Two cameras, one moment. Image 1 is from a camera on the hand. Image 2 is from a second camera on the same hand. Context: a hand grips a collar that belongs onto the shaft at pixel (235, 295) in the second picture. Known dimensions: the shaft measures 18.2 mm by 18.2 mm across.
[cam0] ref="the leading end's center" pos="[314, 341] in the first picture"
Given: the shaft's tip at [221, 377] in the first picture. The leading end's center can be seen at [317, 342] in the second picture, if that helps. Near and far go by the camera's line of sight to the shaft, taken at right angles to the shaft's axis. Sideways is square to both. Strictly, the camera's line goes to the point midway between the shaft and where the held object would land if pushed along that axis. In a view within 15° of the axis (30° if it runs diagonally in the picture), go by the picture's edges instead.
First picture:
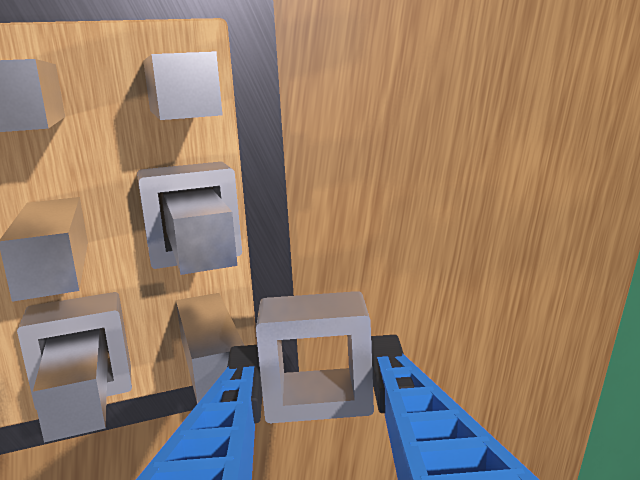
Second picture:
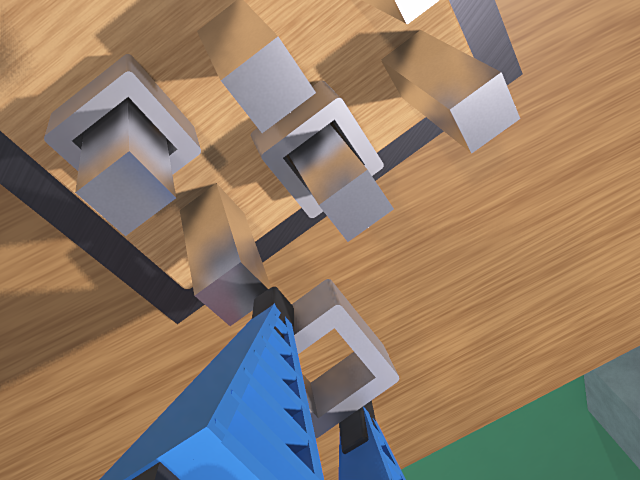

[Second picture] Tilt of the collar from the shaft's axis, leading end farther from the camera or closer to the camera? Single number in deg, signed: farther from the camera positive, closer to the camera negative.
16
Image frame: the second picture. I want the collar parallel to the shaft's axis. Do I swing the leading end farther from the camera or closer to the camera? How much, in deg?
Closer, 16°
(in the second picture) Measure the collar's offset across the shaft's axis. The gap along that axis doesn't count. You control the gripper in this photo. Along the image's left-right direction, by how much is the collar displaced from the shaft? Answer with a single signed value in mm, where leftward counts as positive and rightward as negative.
-20.4 mm
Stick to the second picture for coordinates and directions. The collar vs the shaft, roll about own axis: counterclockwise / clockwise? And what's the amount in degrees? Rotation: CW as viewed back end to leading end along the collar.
0°
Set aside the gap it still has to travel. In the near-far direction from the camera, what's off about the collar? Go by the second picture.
It's too far from the camera.
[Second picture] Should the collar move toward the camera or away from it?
toward
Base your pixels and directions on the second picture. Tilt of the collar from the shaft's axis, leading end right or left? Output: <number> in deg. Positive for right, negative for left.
5
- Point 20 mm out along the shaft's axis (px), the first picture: [233, 408]
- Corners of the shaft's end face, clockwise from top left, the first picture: [191, 359], [245, 348], [250, 394], [198, 406]
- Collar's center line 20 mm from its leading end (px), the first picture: [316, 370]
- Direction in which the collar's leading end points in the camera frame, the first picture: [-0.04, -0.28, 0.96]
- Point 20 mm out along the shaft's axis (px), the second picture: [246, 337]
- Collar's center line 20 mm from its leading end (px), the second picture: [325, 373]
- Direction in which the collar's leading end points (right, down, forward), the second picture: [-0.13, -0.32, 0.94]
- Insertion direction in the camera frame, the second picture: [-0.29, -0.53, 0.80]
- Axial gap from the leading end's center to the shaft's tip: 6.6 mm
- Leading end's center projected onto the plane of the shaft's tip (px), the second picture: [312, 329]
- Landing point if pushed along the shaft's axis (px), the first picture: [308, 333]
